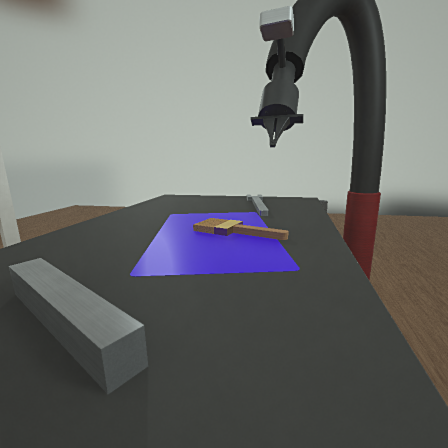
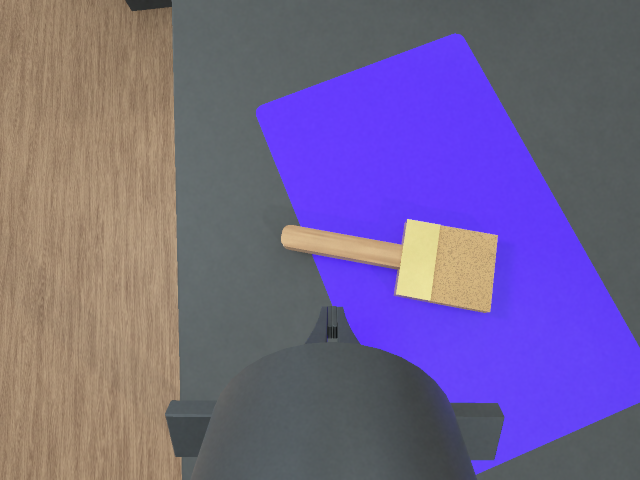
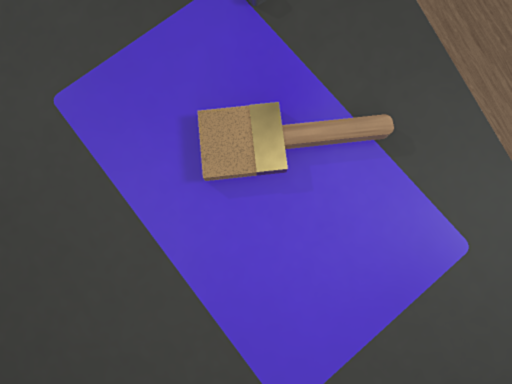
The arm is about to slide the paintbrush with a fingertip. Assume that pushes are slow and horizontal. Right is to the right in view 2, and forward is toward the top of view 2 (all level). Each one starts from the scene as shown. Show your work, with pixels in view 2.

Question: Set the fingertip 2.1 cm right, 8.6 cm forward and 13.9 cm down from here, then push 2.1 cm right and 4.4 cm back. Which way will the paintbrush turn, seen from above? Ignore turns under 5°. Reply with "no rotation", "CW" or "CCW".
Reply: Center of mass: (409, 259)
Path: (358, 213) to (386, 267)
Looking along the push, its line passes 2.0 cm right of the center of mass.
Pushing on the right turns it counterclockwise.
Answer: CCW

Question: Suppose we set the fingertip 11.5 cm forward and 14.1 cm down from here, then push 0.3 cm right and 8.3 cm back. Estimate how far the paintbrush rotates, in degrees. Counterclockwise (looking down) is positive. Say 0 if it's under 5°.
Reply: Center of mass: (409, 259)
Path: (331, 180) to (335, 280)
Looking along the push, its line passes 5.9 cm right of the center of mass.
Pushing on the right turns it counterclockwise.
Answer: 29

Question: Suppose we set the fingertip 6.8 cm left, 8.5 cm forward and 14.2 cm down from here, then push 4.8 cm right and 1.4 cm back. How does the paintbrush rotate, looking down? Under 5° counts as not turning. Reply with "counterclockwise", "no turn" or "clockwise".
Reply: Center of mass: (409, 259)
Path: (248, 216) to (307, 232)
Looking along the push, its line passes 0.1 cm right of the center of mass.
That leaves almost no lever to turn it.
Answer: no turn
